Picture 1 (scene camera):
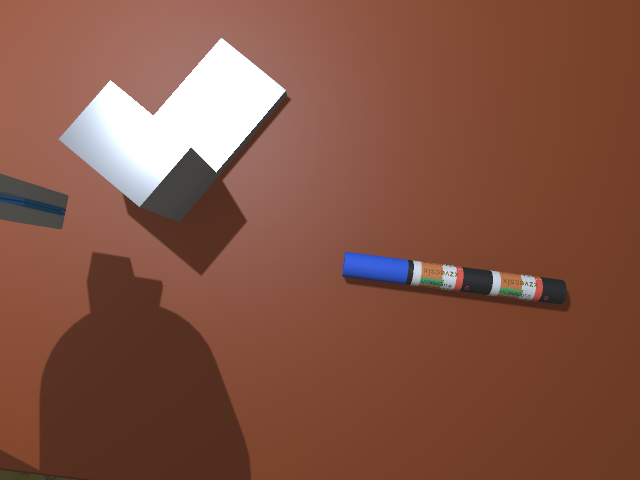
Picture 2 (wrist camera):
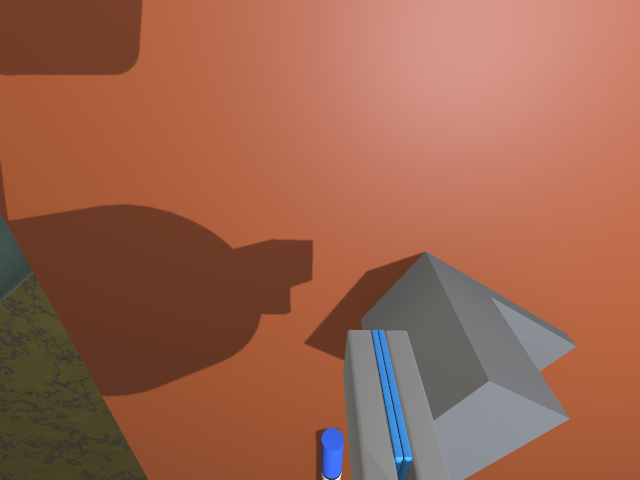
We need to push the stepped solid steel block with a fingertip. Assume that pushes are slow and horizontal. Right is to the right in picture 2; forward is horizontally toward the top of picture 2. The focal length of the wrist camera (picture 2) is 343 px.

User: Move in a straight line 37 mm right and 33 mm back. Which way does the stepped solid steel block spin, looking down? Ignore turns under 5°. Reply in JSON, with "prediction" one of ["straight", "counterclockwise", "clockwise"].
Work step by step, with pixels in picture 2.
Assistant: The push goes from (373, 353) to (462, 411).
In picture 2, it goes mostly right.
The center of mass is at (452, 354). Projected to the push's height, it's at (483, 428).
The push's line passes through the center of mass.
Pushing right, through the center of mass, slides it with almost no turn.
Answer: {"prediction": "straight"}

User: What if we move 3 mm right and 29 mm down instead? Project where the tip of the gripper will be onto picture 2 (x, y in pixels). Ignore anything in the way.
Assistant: (371, 295)

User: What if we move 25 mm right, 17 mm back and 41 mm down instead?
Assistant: (411, 305)

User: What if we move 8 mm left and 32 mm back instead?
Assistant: (344, 410)
